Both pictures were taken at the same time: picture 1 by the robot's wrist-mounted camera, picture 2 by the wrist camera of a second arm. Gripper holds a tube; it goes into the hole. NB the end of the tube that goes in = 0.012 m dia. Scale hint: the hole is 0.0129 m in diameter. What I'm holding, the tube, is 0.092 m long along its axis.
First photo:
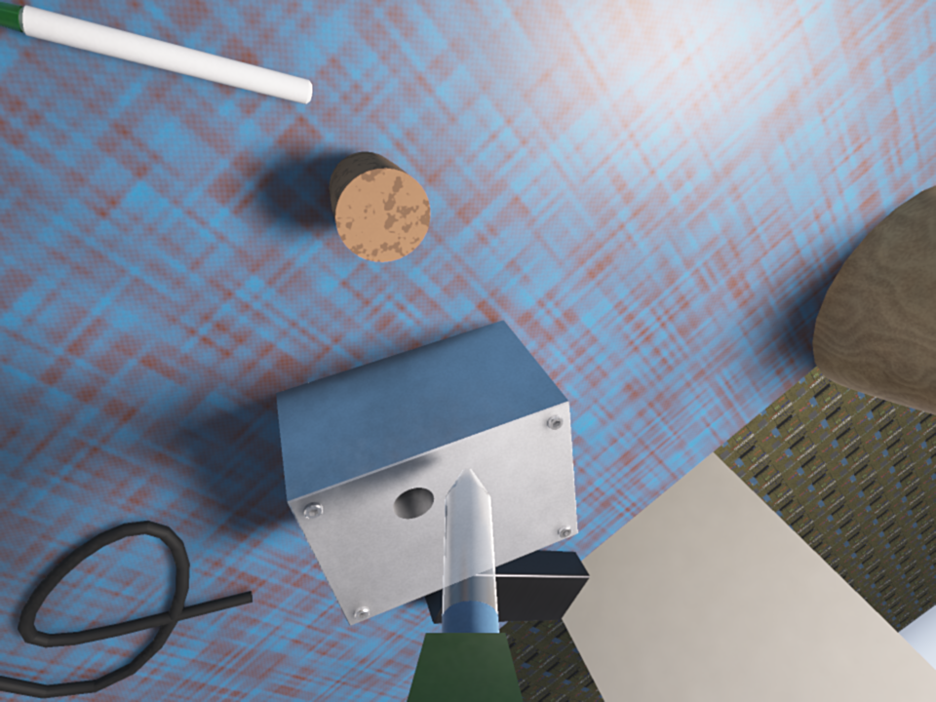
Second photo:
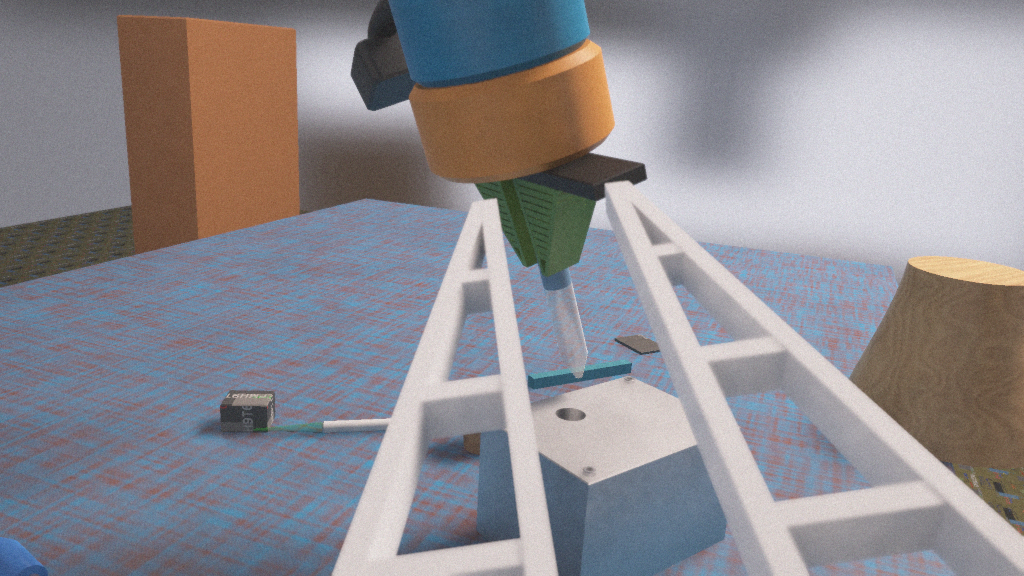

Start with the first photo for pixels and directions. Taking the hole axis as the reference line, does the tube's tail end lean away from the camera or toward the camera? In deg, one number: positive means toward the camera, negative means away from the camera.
6
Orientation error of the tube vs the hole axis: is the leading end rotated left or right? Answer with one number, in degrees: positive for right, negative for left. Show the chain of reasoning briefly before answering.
Leading end at (467, 472)
30 mm back along its center line: (468, 559)
If it were straight, that would be at (507, 556)
The difference has a component of 37.0 px left
At about 4.19 px/mm, that's 37.0 / 4.19 = 8.8 mm
Its tail end leans asin(8.8 / 30) = 17° that way, so its leading end points right
Answer: 17
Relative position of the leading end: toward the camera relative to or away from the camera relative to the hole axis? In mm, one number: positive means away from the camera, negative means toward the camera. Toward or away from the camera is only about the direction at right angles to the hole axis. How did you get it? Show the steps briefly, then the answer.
The first photo: leading end at (467, 472), hole at (413, 503)
The second photo: leading end at (579, 376), hole at (570, 414)
Let g be the gap along the axis, d the offset away from the first photo's camera, and s the offset to the right in the first photo
s ≈ 17.7 mm
In the first photo it looks -2.7 mm out along the axis: 0.74 g + 0.67 d - 0.04 s = -2.7
In the second photo it looks 16.7 mm out along the axis: 0.91 g - 0.27 d + 0.31 s = 16.7
Solving: g = 8.6 mm, d = -12.5 mm
Answer: -12.5
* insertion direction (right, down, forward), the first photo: [-0.32, -0.51, 0.80]
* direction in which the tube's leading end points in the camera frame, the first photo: [-0.02, -0.52, 0.86]
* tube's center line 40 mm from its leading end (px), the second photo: (560, 295)
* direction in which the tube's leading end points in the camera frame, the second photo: [0.23, 0.89, 0.38]
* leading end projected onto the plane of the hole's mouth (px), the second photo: (577, 394)
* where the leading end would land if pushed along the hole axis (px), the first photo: (457, 452)
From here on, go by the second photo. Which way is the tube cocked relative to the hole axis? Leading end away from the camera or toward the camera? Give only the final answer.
away
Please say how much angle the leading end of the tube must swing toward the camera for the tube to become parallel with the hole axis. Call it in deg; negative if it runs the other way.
9
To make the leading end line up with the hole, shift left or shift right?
left
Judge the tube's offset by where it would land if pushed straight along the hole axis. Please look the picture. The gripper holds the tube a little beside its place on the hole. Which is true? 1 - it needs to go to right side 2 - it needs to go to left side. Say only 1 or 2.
2
